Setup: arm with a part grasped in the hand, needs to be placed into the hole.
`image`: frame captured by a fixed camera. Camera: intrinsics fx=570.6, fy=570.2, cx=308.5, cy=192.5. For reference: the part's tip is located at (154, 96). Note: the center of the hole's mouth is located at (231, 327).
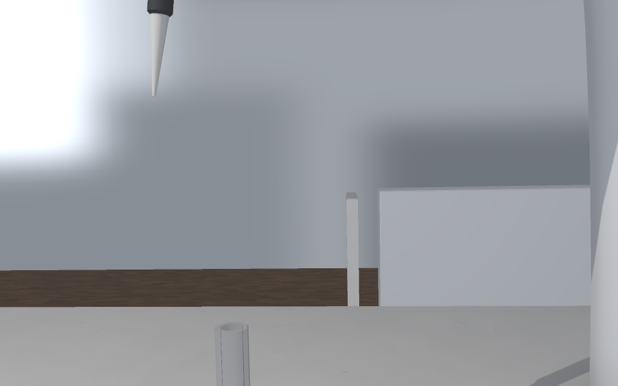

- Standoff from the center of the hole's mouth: 89.8 mm
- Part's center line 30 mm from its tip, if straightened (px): (150, 15)
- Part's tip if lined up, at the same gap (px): (223, 94)
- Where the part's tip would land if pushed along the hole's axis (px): (164, 327)
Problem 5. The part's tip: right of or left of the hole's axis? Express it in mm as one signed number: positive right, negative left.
-25.8
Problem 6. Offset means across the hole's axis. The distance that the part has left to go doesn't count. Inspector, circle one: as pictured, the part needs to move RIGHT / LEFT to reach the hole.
Right
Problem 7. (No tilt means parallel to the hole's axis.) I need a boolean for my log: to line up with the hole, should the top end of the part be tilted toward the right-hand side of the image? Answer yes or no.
no
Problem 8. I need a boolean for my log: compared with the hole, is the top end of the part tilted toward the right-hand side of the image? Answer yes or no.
yes
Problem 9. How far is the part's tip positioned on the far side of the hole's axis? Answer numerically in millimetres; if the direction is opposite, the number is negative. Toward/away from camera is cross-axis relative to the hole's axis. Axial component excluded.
+6.5
